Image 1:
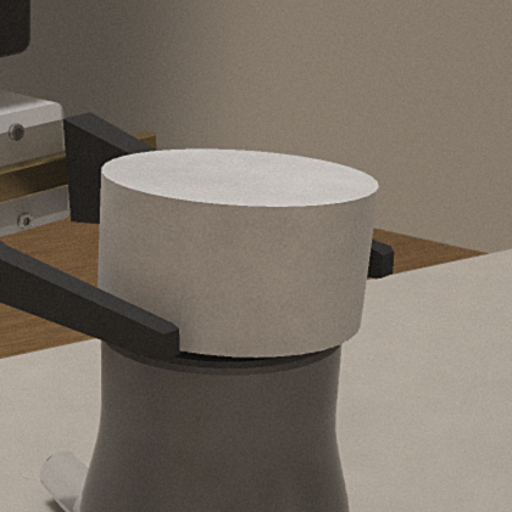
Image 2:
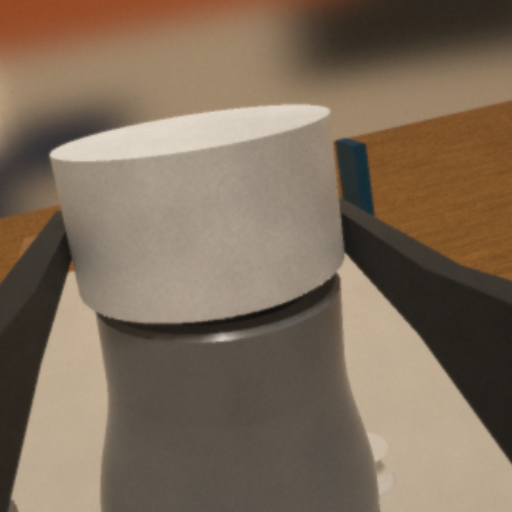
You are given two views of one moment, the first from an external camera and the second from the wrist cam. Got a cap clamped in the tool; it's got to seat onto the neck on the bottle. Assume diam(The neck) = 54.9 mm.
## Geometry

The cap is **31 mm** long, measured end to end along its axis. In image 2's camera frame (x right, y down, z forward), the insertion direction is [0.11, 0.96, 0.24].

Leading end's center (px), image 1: [227, 313]
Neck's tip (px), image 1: [220, 326]
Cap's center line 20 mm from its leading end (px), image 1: [234, 225]
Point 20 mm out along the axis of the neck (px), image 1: [224, 240]
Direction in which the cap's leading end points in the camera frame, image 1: [-0.04, 0.91, 0.42]
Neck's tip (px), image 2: [216, 280]
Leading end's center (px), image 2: [210, 265]
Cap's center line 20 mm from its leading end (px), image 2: [197, 179]
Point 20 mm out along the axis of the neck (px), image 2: [206, 195]
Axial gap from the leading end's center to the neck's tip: 3.4 mm
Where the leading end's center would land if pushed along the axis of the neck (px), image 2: [212, 279]
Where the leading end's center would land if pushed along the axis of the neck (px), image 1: [227, 327]
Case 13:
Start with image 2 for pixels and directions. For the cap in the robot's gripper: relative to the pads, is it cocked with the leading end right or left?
Right
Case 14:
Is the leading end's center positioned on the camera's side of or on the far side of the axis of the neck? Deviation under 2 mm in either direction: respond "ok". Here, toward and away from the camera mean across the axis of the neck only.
ok
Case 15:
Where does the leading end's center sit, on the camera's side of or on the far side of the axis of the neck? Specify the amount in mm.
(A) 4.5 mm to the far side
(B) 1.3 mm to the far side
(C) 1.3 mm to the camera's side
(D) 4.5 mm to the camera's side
B
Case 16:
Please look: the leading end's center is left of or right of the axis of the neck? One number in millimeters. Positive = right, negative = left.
-0.8
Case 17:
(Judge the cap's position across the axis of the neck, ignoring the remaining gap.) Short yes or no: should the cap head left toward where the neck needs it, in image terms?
No
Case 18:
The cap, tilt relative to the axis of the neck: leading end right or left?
Right
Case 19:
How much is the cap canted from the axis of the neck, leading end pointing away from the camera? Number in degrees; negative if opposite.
0
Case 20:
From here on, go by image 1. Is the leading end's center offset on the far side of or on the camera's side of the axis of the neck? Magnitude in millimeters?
0.5 mm to the camera's side
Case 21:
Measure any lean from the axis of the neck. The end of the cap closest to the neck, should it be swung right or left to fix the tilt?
It should be swung right.
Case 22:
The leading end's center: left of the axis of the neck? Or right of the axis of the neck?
Right
